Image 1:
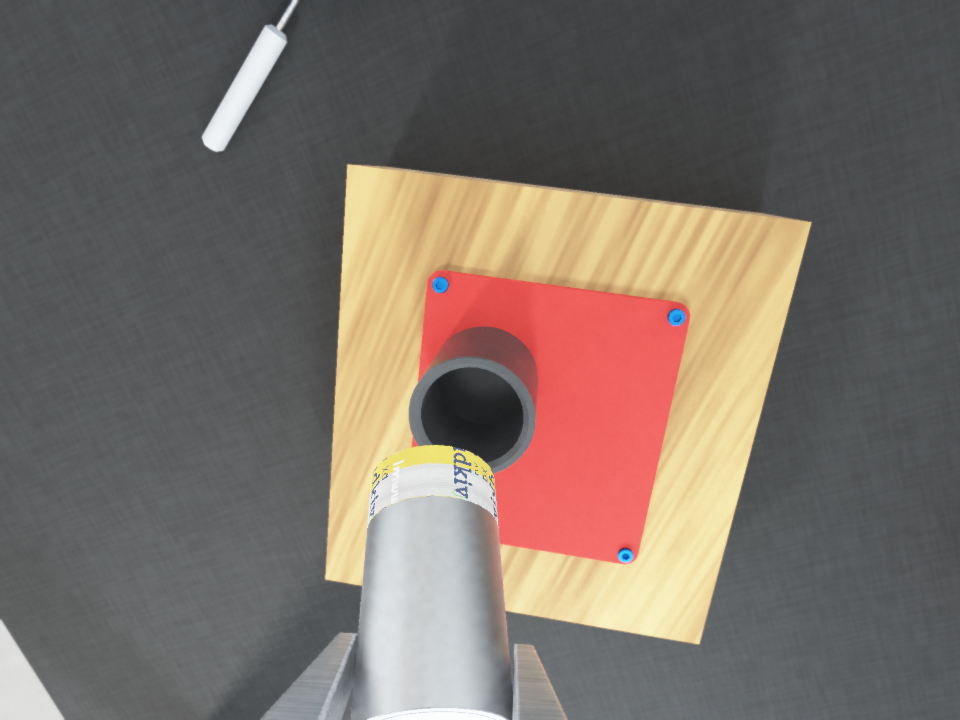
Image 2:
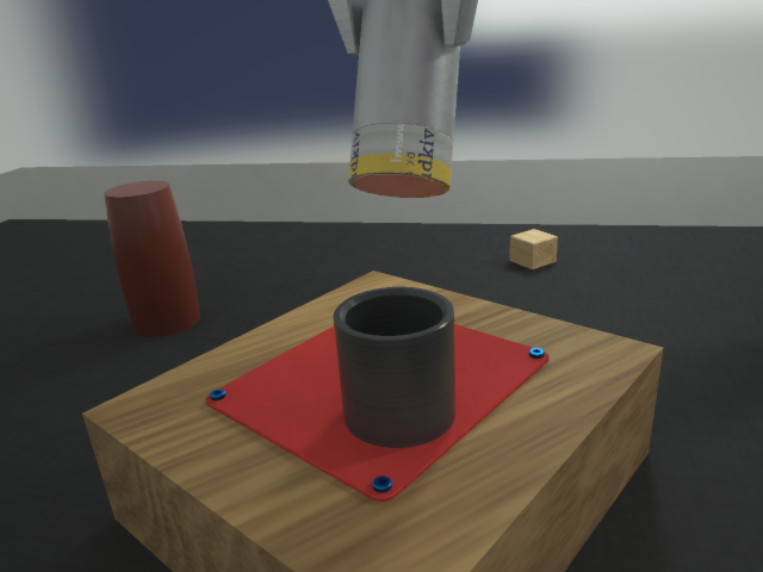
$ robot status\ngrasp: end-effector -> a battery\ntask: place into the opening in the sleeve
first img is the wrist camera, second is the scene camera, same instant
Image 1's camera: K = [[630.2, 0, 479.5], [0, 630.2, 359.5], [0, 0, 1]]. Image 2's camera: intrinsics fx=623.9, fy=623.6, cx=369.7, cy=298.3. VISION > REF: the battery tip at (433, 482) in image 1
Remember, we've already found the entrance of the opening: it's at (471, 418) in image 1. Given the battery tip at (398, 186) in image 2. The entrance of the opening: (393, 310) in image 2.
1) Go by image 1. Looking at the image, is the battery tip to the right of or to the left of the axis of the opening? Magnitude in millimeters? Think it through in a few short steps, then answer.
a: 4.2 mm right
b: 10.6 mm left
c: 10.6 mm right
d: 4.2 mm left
Tip at (433, 482), opening at (471, 418)
Gap along the axis ≈ 45.3 mm
Pushed straight in, it lands at (457, 420)
Its miss has a component of 12.4 px to the left
Scale that way ≈ 2.97 px/mm
Offset = 12.4 / 2.97 = 4.2 mm
So: d
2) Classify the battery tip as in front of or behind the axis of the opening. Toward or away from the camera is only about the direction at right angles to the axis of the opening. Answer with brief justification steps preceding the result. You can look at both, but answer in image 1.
Image 1: tip at (433, 482), opening at (471, 418)
Image 2: tip at (398, 186), opening at (393, 310)
Let g be the gap along the axis, d the offset away from image 1's camera, and s the offset to the right in image 1
s ≈ -4.2 mm
In image 1 it looks 19.4 mm out along the axis: 0.39 g + 0.92 d + 0.02 s = 19.4
In image 2 it looks 40.0 mm out along the axis: 0.9 g + 0.26 d + 0.35 s = 40.0
Solving: g = 45.5 mm, d = 1.9 mm
So: Behind
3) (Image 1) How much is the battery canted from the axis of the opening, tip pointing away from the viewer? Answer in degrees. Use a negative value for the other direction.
-24
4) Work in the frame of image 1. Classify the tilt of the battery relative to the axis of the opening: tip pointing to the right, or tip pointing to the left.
Left
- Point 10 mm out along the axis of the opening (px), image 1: (467, 430)
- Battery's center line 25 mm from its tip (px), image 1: (433, 569)
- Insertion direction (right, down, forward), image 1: [0.11, -0.28, 0.95]
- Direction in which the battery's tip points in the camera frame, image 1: [-0.05, -0.69, 0.72]
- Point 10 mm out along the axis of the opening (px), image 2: (391, 284)
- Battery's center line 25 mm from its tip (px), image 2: (404, 111)
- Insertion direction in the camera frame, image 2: [0.07, 0.91, 0.41]
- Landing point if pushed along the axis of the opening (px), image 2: (405, 312)
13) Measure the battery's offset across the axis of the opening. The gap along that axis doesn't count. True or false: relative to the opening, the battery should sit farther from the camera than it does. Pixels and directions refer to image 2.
True
